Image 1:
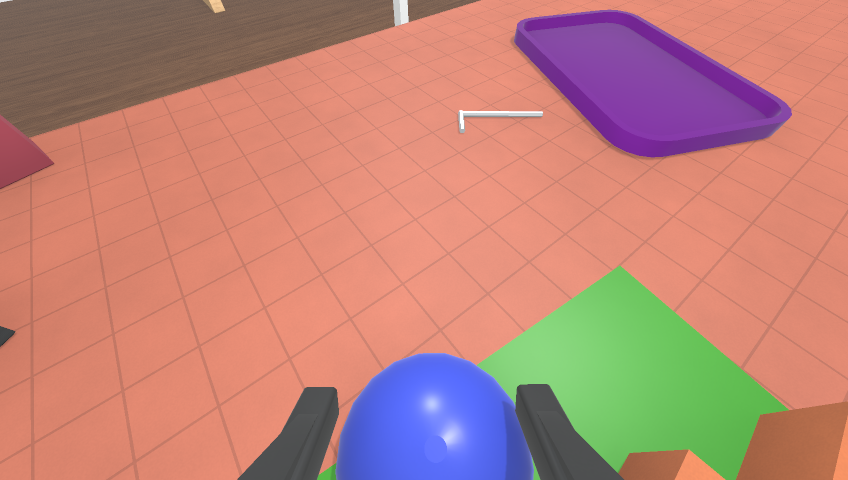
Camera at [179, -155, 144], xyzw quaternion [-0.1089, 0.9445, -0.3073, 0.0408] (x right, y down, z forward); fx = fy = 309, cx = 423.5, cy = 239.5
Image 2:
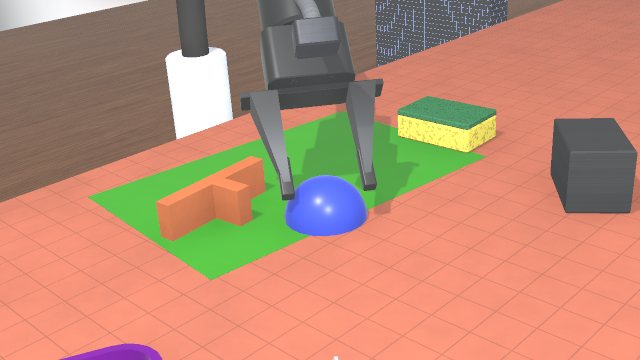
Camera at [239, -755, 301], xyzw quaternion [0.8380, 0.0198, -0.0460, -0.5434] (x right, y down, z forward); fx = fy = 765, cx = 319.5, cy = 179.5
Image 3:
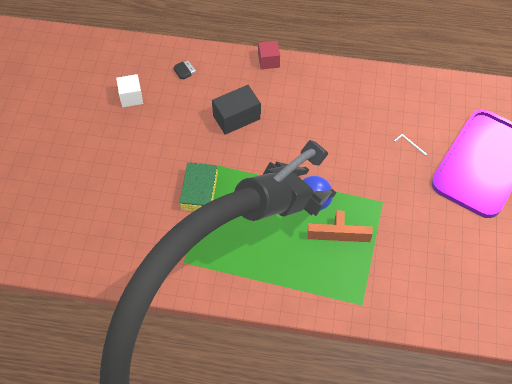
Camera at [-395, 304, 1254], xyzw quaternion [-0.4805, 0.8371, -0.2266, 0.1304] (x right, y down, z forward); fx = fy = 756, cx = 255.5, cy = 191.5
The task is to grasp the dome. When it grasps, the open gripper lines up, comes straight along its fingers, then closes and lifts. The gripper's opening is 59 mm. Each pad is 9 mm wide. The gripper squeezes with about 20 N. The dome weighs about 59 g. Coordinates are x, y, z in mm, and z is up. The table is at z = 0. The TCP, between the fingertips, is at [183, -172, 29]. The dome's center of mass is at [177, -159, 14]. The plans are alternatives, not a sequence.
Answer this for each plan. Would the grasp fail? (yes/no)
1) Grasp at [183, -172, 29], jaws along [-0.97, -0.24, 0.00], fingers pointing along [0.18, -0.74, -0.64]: yes
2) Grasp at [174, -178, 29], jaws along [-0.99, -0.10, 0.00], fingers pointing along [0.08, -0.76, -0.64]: yes
